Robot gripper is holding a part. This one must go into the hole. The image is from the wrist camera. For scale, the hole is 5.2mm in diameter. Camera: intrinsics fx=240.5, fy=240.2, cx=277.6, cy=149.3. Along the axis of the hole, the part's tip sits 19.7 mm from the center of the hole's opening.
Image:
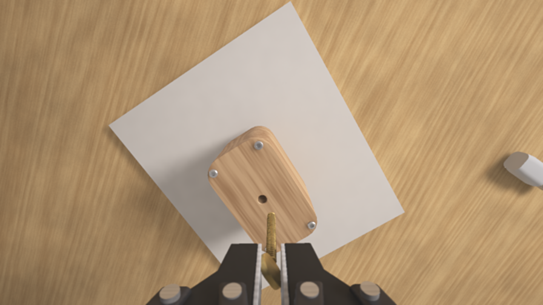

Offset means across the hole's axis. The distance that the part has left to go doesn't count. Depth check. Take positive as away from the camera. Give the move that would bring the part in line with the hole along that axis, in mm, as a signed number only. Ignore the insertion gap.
+1.4
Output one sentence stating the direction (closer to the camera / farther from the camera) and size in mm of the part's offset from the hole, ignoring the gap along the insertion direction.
The part is 1.4 mm closer to the camera.
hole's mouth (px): (262, 199)
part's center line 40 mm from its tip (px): (271, 279)
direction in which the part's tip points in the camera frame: [-0.03, -0.24, 0.97]
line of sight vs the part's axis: 30°
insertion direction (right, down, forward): [-0.03, -0.24, 0.97]
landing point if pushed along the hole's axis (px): (271, 197)
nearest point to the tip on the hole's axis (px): (260, 217)
